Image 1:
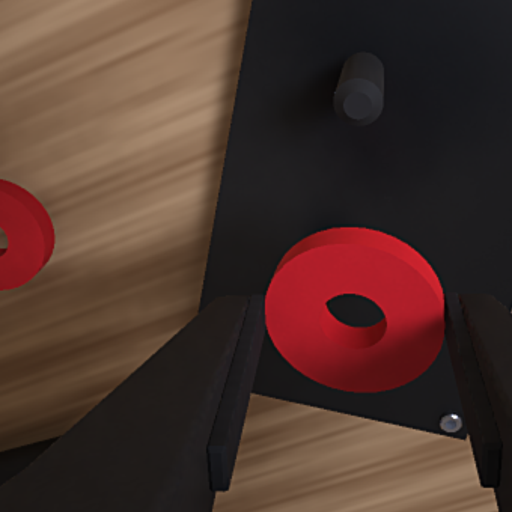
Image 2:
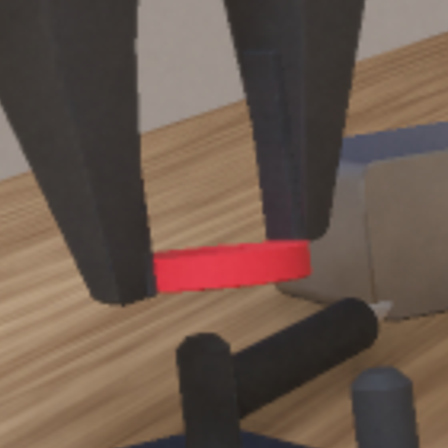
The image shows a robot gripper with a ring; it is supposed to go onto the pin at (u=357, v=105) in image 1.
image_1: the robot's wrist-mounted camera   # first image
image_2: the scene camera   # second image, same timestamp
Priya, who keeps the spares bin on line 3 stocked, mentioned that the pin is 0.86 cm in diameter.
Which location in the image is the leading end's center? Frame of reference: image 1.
[357, 301]
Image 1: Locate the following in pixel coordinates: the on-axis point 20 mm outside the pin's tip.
[350, 150]
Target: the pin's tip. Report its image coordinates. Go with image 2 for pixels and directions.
[379, 370]
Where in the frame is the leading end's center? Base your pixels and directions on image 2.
[214, 283]
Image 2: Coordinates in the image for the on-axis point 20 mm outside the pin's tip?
[362, 226]
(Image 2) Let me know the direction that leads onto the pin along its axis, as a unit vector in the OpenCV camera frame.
[0.12, 0.99, 0.01]
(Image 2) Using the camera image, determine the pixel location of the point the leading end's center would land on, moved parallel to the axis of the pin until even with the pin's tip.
[223, 356]
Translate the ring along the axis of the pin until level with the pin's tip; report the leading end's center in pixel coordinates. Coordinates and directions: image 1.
[360, 264]
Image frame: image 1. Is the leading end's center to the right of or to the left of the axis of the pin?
Right
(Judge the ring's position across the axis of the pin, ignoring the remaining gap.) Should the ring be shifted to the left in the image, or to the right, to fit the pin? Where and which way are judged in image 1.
It should be shifted to the left.
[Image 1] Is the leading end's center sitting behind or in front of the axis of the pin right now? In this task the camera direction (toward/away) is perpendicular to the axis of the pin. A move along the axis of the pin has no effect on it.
Behind
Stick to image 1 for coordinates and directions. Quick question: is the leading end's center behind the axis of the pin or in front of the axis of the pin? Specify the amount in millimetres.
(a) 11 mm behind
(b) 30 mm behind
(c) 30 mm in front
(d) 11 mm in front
b
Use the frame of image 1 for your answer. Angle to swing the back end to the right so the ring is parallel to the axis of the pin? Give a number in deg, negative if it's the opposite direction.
4
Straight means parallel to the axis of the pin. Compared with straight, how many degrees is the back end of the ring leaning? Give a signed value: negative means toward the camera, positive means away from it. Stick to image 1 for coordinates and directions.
+4°
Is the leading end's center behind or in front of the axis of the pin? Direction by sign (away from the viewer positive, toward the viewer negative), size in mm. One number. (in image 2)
21
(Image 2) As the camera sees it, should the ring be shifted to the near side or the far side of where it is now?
the near side
